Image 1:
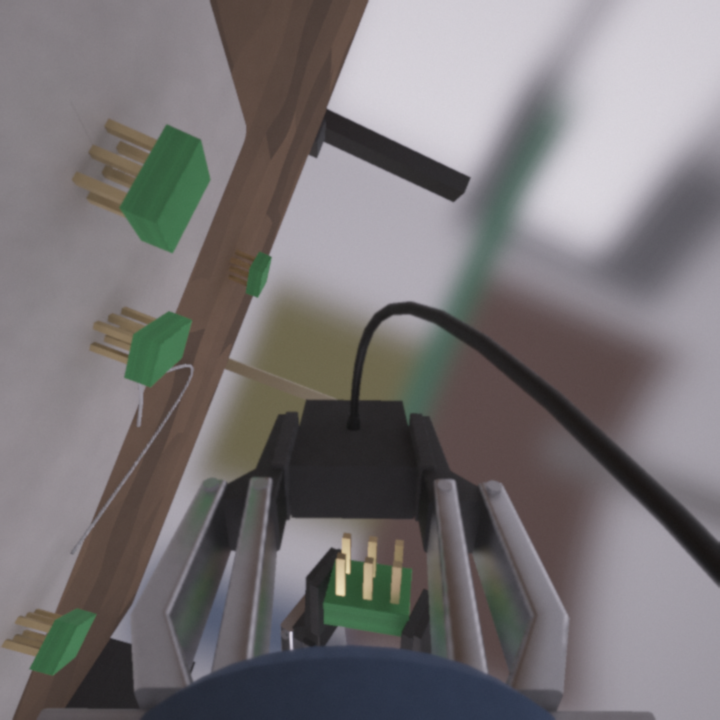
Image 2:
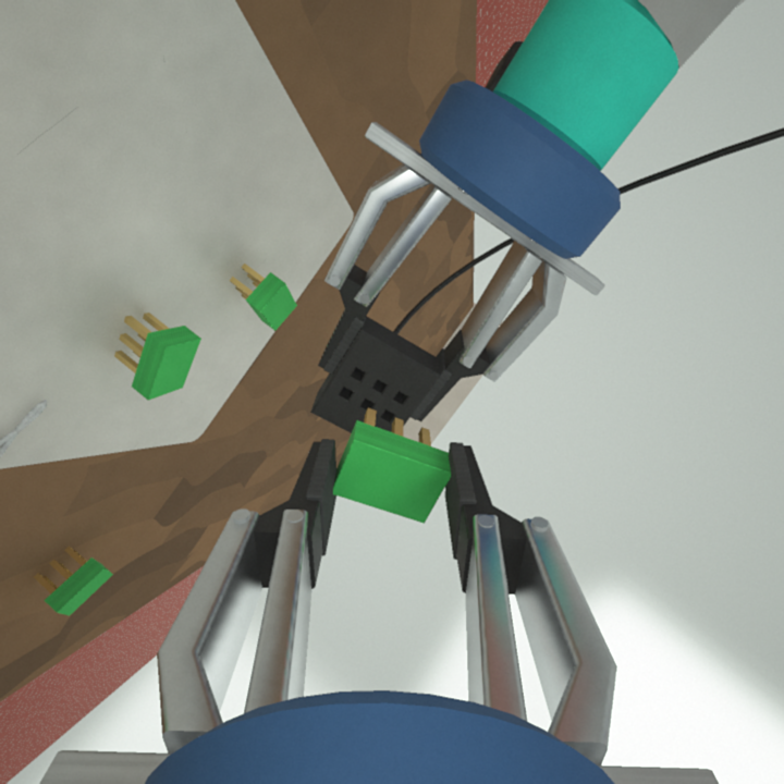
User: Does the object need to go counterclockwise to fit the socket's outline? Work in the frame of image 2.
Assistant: No
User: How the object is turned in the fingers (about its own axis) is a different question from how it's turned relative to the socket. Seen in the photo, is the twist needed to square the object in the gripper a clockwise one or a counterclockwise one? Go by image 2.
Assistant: It's a counterclockwise twist.
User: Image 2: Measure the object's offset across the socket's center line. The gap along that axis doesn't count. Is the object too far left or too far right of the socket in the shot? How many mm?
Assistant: Right, 9.8 mm
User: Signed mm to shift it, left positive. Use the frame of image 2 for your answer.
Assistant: 9.8 mm
